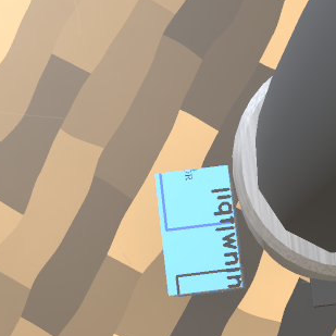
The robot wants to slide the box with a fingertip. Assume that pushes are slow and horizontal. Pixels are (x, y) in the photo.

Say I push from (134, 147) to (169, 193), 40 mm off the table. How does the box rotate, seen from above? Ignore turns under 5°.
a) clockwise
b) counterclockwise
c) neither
c

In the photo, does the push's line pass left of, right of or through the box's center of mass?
Through it

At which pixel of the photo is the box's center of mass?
(202, 234)

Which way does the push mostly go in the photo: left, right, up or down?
down
